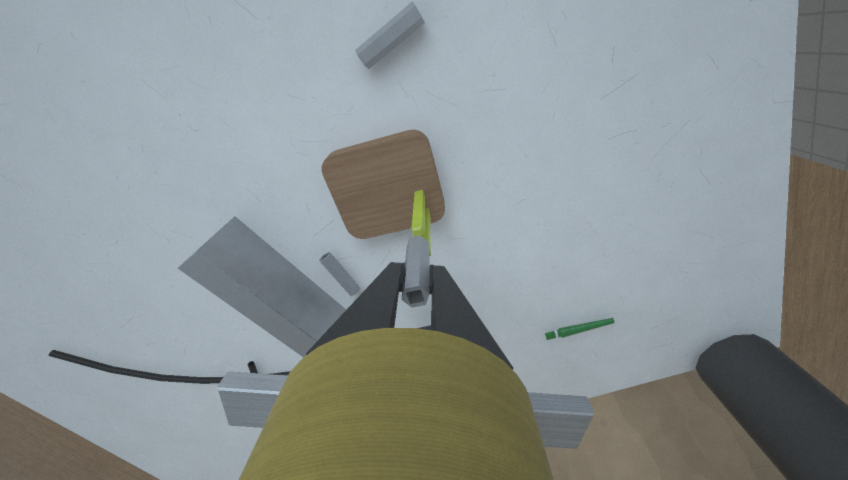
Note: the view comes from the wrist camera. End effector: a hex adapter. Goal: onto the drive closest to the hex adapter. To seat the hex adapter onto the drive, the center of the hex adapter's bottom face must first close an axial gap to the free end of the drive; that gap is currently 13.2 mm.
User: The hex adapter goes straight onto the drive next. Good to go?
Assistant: Yes. It's lined up and straight, so guide it straight on.
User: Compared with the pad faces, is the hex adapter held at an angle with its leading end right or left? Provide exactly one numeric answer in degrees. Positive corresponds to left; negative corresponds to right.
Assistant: 1
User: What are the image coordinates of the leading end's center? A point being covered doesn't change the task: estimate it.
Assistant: [417, 245]
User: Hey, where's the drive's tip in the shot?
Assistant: [418, 233]
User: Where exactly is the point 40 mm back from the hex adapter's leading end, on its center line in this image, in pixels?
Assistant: [415, 292]
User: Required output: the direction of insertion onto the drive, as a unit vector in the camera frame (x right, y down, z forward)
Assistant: [0.01, -0.51, 0.86]
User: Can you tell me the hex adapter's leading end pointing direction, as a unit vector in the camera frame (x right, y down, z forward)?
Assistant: [0.01, -0.51, 0.86]
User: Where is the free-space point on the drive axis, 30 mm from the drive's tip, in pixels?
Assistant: [416, 262]
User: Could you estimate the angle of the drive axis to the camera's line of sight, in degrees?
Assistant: 29°
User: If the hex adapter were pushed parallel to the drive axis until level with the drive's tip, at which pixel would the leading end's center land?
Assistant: [418, 233]
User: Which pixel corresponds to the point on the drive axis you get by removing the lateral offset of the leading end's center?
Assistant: [417, 245]
